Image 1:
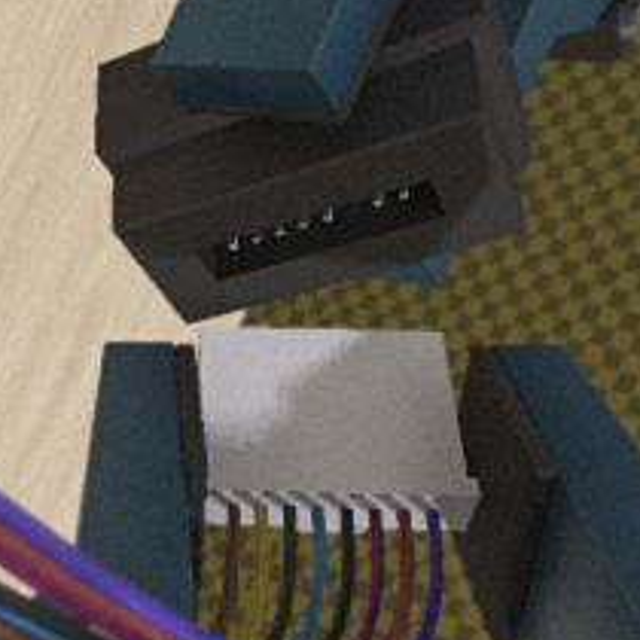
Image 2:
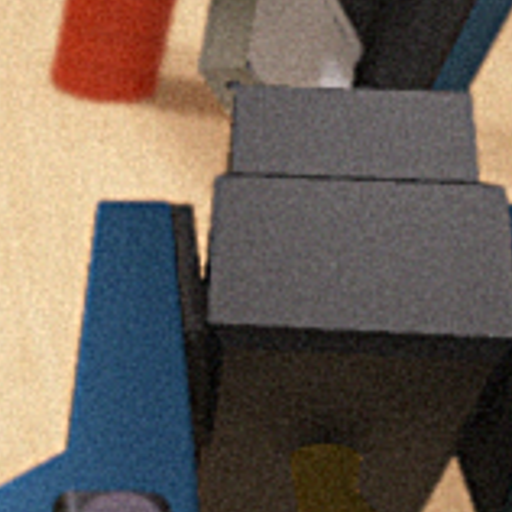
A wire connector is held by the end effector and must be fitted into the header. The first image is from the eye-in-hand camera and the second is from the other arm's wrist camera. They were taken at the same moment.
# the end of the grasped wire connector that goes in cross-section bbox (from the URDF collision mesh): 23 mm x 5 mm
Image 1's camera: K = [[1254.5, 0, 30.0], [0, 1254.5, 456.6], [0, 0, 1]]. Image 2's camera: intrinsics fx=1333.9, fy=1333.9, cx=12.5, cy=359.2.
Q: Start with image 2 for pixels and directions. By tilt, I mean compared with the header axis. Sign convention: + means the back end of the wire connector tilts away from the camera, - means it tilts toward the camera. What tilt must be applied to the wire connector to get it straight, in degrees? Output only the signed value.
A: +2

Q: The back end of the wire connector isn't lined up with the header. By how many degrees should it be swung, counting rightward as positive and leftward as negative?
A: -6°

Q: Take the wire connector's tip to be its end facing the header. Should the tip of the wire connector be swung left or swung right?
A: It should be swung right.

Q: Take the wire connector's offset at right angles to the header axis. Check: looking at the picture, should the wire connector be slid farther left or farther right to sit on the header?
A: Farther right

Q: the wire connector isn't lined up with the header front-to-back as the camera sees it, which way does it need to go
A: forward, toward the camera
